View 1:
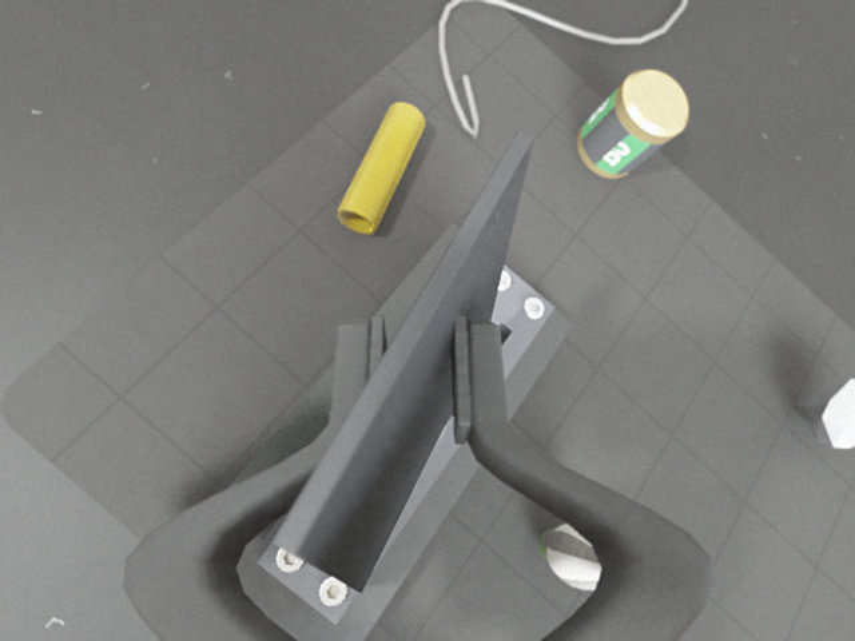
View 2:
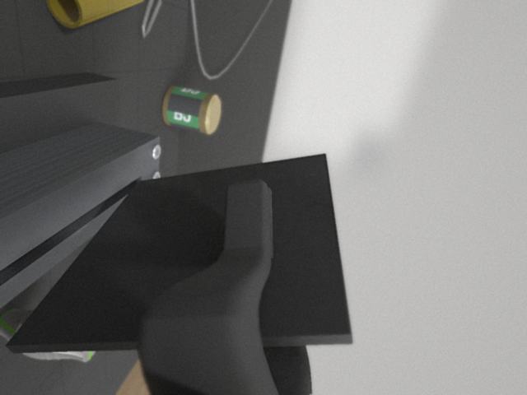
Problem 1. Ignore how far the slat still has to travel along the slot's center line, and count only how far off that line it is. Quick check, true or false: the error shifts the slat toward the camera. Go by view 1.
True

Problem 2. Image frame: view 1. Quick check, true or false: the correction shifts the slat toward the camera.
False

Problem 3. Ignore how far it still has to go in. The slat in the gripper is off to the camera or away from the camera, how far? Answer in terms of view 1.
To the camera, 7 mm.

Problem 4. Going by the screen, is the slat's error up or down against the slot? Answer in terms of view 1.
The error is down on the screen.

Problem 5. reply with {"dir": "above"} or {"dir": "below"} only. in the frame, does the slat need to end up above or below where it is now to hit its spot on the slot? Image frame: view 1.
{"dir": "above"}

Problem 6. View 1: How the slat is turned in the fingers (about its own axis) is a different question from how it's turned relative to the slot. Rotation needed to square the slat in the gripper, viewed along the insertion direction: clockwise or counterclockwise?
Counterclockwise

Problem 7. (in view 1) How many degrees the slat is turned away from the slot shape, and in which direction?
9° counterclockwise

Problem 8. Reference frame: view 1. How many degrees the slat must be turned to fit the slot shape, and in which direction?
9° clockwise

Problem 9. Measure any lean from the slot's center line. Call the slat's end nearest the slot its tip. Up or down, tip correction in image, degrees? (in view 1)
Up 17°

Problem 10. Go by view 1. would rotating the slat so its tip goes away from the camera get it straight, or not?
no

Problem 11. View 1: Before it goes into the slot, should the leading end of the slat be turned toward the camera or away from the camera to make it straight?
toward
